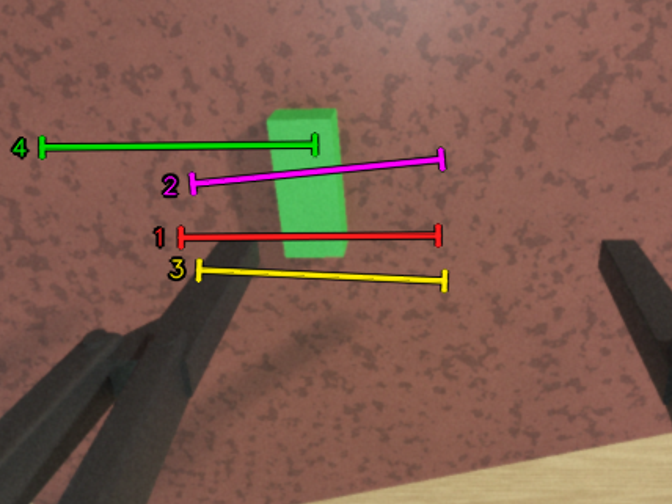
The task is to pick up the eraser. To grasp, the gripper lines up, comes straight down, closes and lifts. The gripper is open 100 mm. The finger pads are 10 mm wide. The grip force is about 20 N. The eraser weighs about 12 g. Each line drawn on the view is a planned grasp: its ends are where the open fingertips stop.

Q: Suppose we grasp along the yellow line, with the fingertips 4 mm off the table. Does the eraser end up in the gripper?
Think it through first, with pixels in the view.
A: Open fingertips: (199, 270) and (444, 280)
Way in: clear.
Between the pads: nothing. They close 8 mm to the side of it.
Answer: No.
